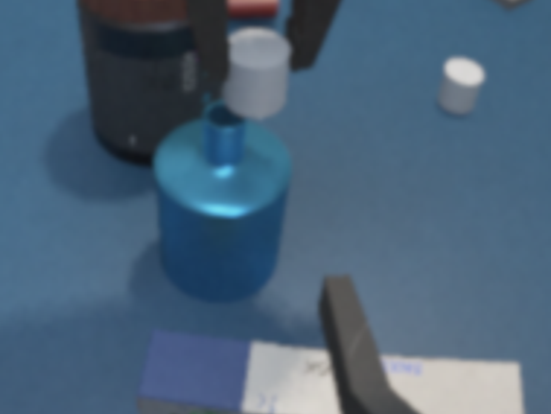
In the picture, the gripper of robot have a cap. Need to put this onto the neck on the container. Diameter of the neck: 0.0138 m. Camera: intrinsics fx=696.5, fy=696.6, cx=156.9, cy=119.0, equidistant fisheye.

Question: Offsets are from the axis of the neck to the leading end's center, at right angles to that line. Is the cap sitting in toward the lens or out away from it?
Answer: out
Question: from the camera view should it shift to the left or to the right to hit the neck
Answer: to the left
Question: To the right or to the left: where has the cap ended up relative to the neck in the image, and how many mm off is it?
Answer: To the right, 8.8 mm
